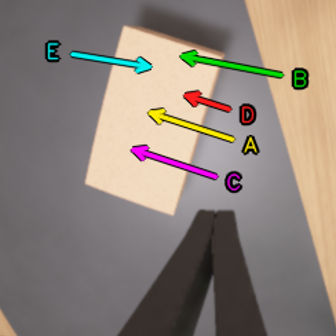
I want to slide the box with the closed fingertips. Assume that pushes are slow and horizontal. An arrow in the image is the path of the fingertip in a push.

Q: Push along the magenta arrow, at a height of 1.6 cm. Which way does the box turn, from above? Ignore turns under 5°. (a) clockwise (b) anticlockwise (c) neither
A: a
